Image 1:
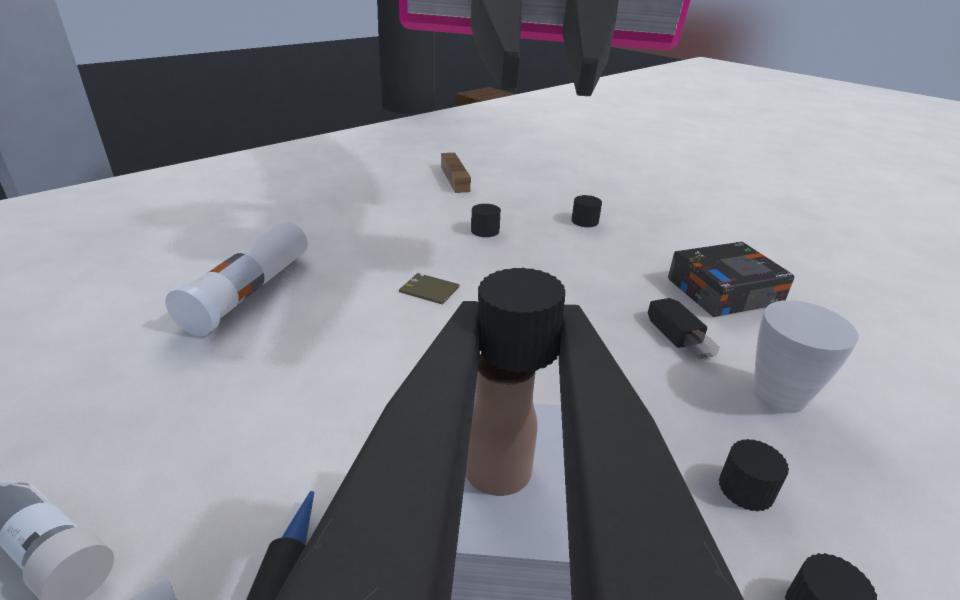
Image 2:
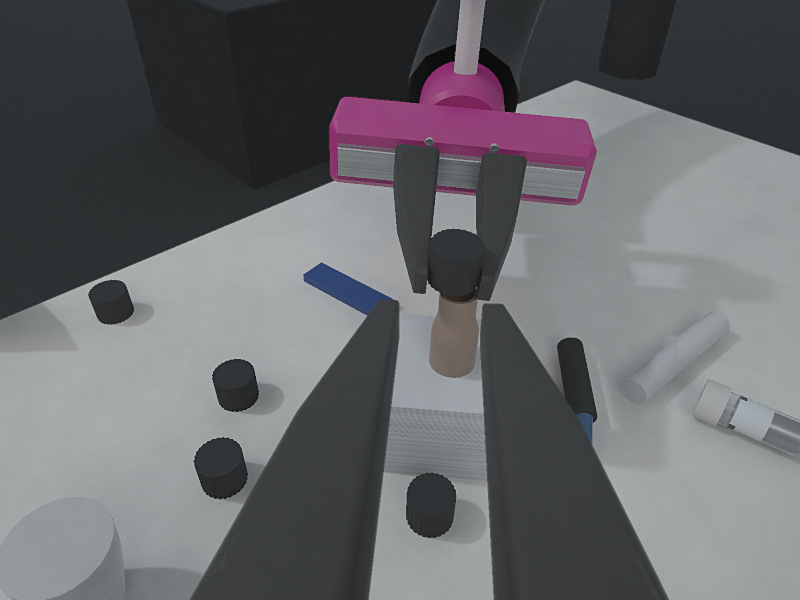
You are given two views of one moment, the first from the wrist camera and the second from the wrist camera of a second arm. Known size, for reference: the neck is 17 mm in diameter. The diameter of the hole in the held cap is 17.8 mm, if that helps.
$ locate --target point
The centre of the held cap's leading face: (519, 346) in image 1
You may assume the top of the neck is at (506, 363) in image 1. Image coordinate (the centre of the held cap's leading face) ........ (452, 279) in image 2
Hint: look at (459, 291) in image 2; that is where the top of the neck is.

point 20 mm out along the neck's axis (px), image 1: (510, 304)
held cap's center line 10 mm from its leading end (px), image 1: (520, 316)
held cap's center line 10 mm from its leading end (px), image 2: (455, 260)
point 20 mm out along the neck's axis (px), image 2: (462, 254)
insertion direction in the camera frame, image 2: [-0.01, 0.76, 0.65]
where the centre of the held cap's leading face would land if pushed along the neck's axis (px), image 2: (451, 290)
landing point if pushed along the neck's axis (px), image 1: (517, 364)
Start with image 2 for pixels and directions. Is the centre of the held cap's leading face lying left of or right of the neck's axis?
left
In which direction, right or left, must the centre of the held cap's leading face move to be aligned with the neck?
right
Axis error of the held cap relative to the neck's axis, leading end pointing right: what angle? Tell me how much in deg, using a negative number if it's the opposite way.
-3
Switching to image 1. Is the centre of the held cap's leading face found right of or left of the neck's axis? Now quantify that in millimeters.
3.3 mm right
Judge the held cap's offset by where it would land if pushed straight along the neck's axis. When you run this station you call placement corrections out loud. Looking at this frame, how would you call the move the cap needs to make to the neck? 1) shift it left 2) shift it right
1
